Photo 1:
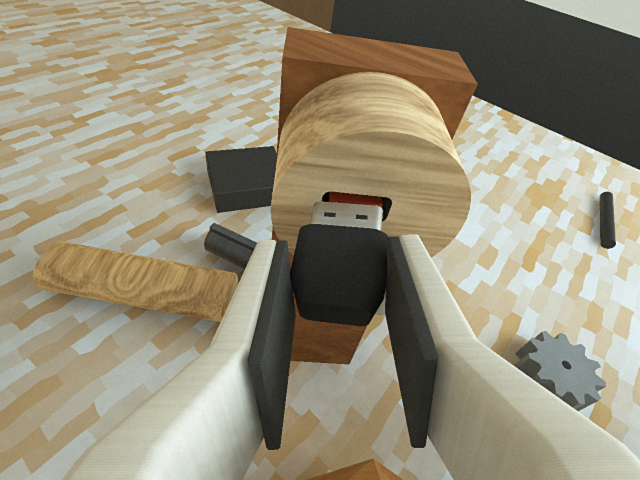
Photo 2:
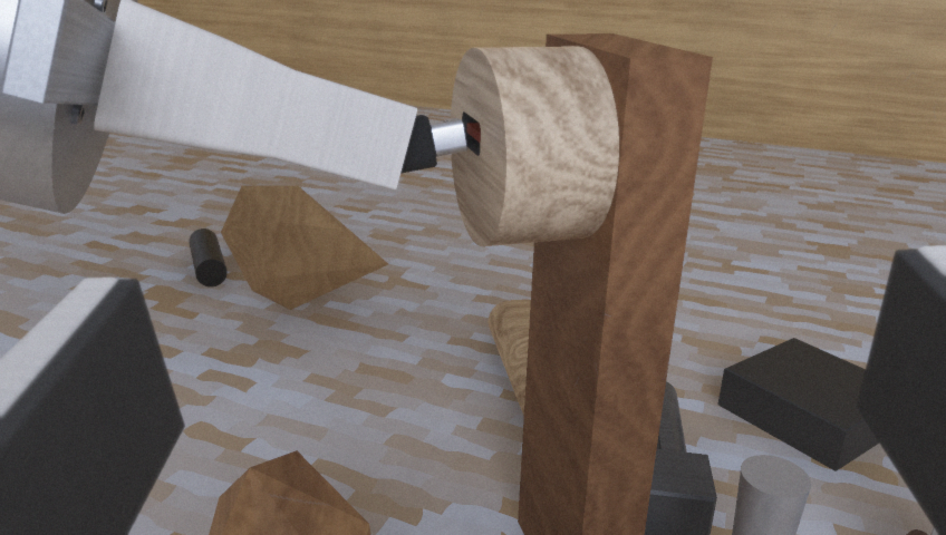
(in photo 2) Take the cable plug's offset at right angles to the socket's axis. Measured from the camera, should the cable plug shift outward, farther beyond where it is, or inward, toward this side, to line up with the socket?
Inward
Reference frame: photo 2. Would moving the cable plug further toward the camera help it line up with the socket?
Yes
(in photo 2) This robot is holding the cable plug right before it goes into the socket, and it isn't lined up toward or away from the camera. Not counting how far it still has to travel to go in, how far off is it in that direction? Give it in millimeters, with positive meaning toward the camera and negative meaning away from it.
-2 mm
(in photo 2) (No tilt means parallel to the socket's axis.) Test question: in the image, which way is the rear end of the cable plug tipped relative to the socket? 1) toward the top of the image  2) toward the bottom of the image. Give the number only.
2
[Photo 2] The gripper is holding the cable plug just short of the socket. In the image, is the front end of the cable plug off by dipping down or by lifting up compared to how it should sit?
up
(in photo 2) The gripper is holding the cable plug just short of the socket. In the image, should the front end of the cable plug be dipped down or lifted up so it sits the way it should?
down
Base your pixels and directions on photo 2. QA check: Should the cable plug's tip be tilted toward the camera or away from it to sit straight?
The tip should be tilted 9° away from the camera.
